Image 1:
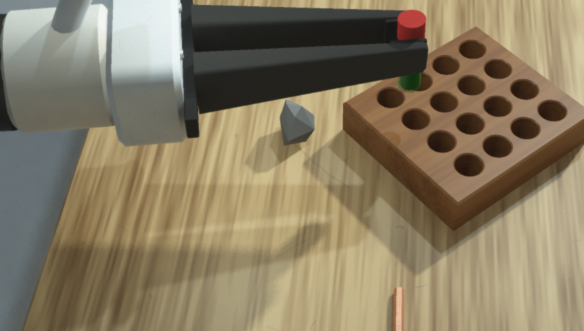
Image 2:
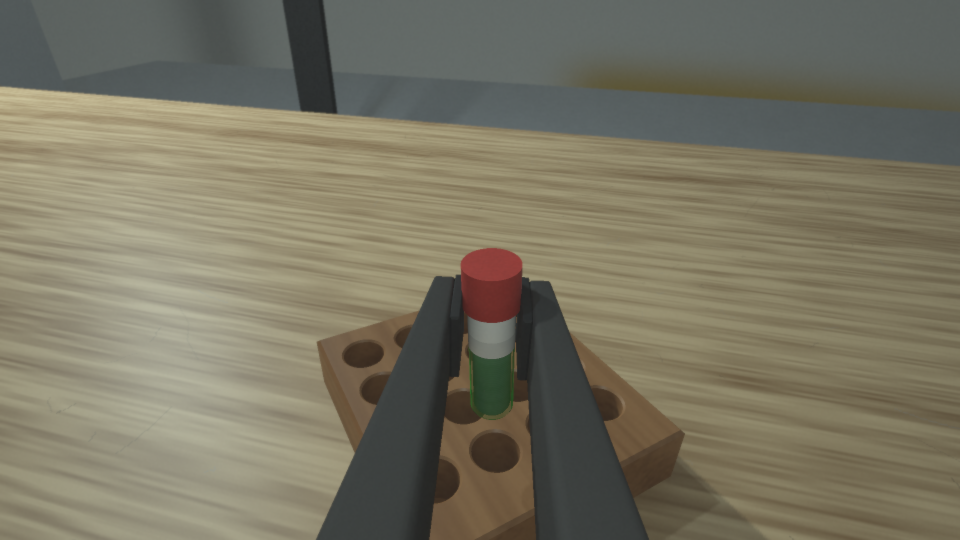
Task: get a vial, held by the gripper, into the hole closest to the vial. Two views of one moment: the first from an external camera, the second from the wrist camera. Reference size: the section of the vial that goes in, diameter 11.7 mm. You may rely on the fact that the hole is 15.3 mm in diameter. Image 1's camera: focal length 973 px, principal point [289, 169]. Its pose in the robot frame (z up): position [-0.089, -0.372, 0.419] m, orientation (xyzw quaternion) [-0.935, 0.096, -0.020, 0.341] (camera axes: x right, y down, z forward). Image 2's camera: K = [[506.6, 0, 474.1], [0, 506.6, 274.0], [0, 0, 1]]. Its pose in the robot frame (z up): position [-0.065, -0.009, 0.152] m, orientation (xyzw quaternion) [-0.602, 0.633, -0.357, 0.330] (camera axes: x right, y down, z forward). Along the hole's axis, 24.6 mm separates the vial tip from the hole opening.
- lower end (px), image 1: [409, 85]
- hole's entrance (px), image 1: [415, 119]
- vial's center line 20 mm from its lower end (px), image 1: [410, 57]
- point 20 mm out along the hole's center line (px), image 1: [418, 93]
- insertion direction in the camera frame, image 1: [0.03, 0.64, 0.77]
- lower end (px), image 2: [491, 404]
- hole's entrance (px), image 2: [495, 450]
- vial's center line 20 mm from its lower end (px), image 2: [491, 350]
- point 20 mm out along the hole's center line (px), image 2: [498, 404]
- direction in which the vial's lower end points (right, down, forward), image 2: [0.02, 0.84, 0.55]
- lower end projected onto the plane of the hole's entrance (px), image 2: [489, 463]
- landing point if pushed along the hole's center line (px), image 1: [406, 117]
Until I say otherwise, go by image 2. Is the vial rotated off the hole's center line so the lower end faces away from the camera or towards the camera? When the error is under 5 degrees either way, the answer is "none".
none
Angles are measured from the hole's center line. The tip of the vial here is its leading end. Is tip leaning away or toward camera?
away
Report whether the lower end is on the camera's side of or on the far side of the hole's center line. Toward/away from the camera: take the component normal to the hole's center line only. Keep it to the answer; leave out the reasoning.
camera's side
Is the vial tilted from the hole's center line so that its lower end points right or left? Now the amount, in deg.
2 degrees right
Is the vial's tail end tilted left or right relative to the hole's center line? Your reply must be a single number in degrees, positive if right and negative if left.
-2
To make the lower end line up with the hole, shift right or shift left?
right
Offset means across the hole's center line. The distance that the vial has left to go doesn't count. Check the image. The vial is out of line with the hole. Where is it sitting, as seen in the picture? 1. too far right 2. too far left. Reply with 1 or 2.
2
